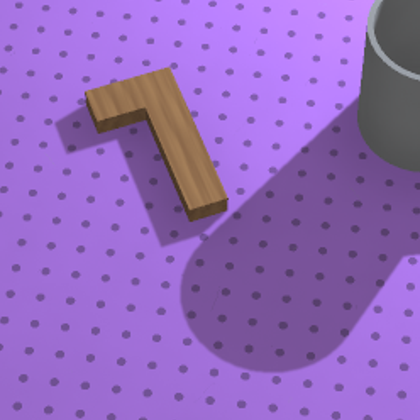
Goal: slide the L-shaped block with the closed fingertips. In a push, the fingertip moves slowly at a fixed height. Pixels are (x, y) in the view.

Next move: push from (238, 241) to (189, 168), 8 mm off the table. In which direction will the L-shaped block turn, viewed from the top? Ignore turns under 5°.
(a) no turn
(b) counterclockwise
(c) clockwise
a
